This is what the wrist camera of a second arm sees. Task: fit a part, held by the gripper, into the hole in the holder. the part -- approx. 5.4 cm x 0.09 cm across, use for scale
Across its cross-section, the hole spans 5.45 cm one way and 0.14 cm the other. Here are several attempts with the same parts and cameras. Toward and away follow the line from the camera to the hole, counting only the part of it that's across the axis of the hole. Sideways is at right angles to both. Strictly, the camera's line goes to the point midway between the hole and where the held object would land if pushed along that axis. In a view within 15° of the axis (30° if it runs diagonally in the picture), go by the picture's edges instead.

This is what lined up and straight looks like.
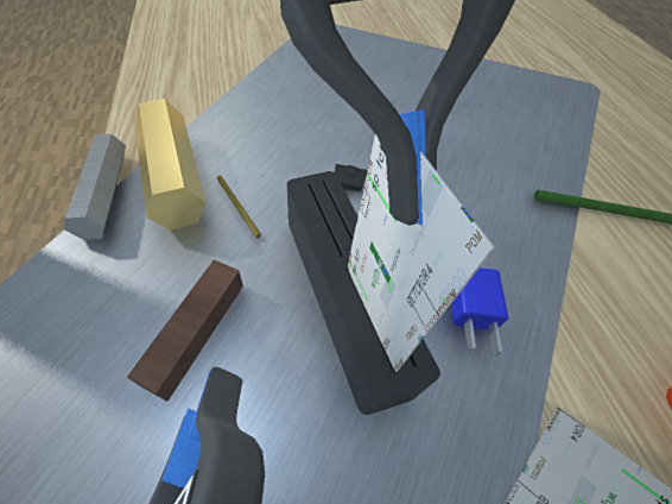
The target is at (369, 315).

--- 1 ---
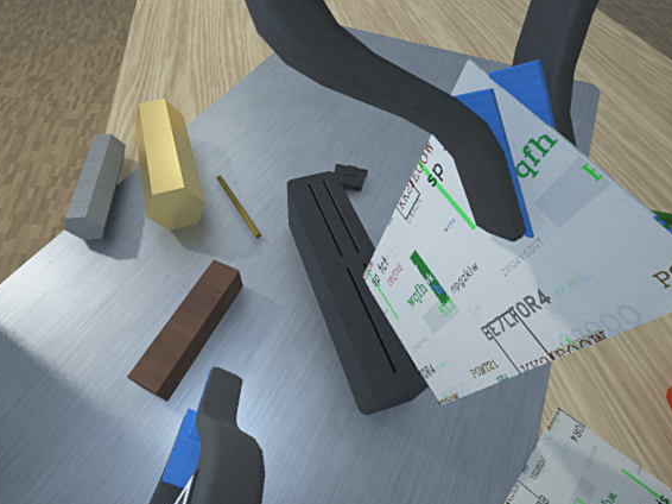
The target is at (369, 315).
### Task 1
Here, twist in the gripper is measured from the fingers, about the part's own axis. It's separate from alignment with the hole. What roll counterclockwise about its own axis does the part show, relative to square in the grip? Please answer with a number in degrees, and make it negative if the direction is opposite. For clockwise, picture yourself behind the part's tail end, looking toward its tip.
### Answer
-1.8

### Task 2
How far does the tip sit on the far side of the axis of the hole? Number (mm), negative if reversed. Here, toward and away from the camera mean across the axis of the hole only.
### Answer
-13.3

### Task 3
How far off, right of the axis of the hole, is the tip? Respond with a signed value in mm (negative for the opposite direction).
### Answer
13.6

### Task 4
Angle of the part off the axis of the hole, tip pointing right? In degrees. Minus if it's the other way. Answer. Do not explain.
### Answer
-5.3

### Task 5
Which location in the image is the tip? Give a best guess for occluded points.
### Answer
(398, 335)

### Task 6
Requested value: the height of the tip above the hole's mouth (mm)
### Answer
21.4 mm

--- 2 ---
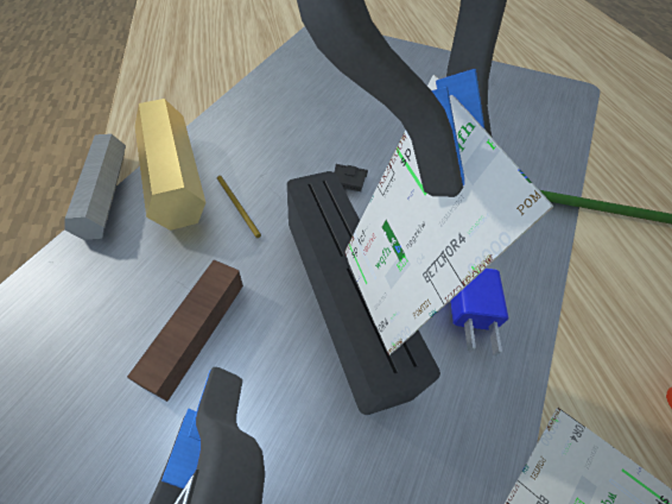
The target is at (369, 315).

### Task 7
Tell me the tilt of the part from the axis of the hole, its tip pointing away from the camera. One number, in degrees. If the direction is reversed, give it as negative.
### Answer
-7.0

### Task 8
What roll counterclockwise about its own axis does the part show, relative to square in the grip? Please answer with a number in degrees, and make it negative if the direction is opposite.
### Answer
-26.3

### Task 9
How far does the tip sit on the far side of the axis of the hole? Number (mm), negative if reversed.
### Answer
4.8

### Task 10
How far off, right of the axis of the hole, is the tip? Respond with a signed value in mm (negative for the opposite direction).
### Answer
-4.4

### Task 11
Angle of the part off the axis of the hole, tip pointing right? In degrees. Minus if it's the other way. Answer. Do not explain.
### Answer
-9.7

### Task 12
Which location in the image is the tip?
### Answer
(365, 299)

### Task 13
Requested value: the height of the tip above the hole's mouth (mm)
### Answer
4.1 mm
